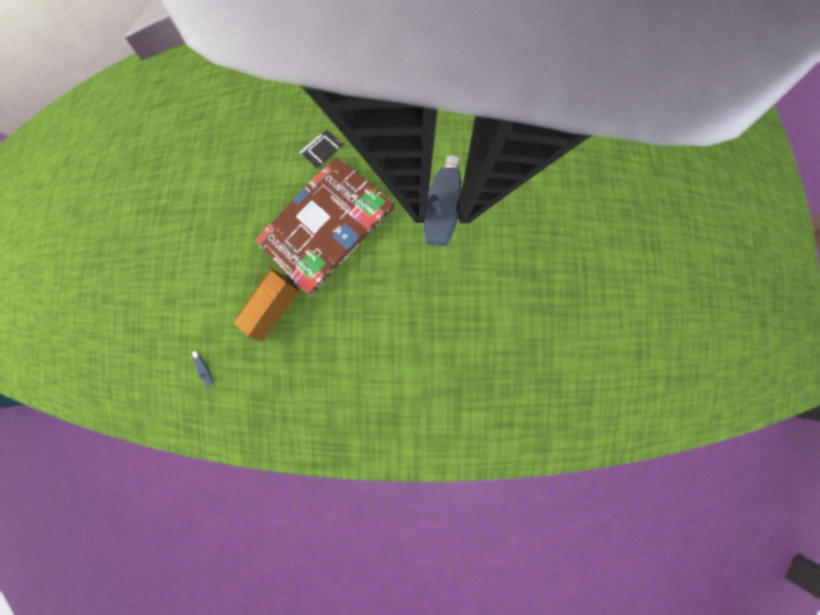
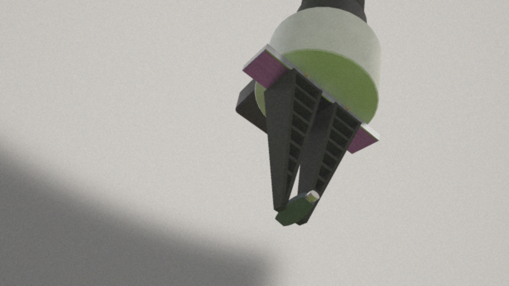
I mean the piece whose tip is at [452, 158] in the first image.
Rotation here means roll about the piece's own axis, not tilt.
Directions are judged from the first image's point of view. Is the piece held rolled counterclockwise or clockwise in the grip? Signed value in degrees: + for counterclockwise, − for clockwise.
18
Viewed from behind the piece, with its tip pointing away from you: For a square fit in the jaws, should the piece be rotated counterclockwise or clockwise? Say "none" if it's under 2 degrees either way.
clockwise
